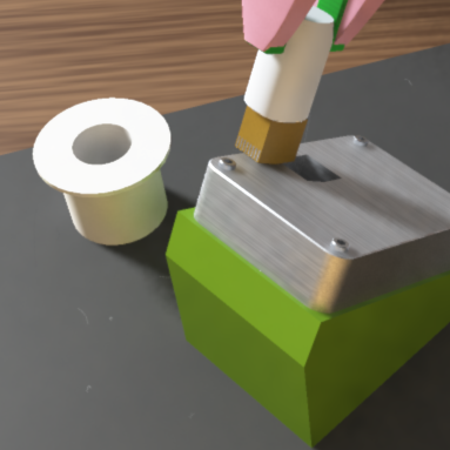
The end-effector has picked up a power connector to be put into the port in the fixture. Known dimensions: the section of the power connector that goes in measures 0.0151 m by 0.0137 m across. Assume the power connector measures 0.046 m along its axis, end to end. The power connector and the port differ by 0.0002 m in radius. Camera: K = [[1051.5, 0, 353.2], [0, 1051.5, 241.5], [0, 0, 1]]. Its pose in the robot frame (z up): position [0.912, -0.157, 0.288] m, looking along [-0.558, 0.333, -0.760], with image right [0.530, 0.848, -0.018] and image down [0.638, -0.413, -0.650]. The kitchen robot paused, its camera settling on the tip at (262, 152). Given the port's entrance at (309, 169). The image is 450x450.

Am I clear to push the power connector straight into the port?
No. Shift the power connector 15.4 mm right. Then push it straight in.
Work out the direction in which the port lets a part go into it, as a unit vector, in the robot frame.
[0.12, -0.46, -0.88]
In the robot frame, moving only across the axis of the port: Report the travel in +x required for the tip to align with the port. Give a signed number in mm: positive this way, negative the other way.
10.2
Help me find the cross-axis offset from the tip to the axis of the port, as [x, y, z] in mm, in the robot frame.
[10.2, 10.6, -4.2]
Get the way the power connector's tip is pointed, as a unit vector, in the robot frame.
[0.12, -0.46, -0.88]
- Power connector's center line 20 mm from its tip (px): (280, 93)
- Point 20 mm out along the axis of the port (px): (329, 110)
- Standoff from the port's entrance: 0.2 mm
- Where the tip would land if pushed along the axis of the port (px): (261, 152)
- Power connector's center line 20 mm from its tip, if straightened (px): (280, 93)
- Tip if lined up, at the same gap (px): (309, 168)
